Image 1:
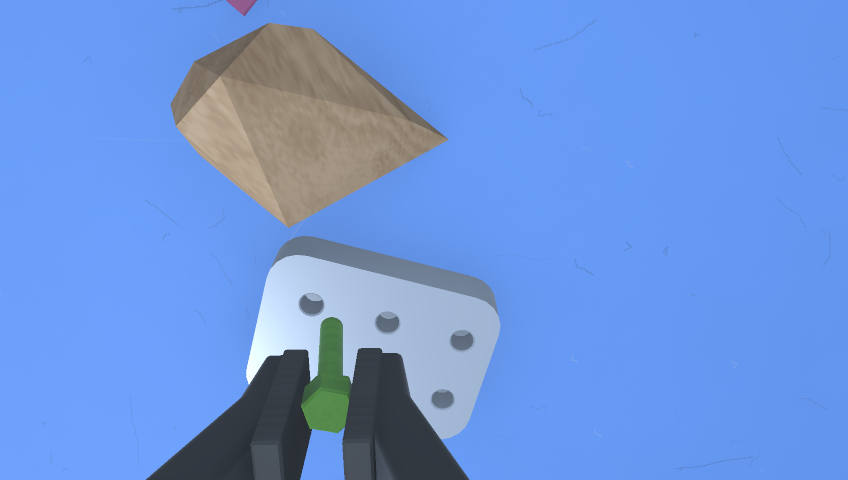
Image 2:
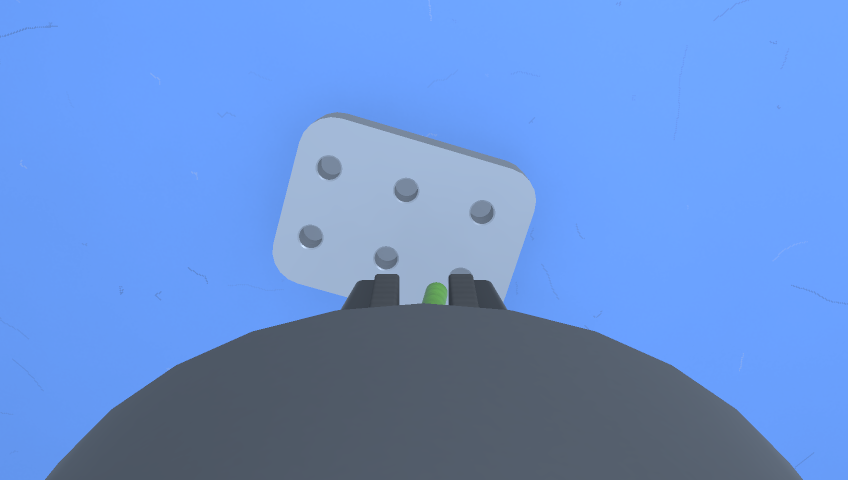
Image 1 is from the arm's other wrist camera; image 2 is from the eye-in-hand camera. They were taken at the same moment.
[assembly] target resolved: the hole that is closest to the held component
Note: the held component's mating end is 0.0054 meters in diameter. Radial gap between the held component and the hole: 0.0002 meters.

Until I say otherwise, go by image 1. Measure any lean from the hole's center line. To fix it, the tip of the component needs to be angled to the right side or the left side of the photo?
It needs to be angled to the right side.
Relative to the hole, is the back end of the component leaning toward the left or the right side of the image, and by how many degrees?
Toward the right side, 5.2 degrees
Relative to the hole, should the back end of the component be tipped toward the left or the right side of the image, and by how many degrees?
Toward the left side, 5.2 degrees
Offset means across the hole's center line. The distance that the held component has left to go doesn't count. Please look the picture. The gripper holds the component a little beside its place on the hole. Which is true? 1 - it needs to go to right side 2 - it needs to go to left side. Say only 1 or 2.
2
